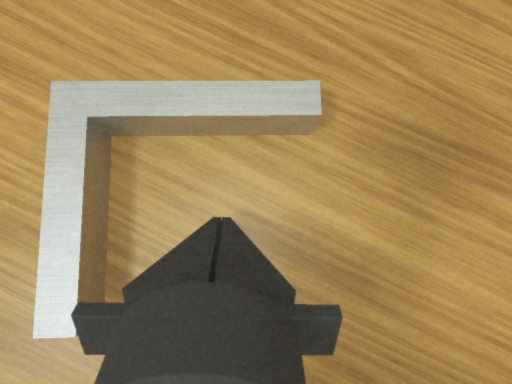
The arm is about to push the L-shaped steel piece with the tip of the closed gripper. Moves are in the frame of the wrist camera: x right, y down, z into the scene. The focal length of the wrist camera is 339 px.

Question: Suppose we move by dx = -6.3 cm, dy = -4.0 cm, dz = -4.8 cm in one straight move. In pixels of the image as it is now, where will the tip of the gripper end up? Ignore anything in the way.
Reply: (25, 119)

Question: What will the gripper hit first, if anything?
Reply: Nothing

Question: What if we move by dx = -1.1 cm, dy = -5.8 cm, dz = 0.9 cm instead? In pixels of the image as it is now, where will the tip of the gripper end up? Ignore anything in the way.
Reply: (202, 109)

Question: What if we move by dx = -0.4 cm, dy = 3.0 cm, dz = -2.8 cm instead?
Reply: (206, 303)
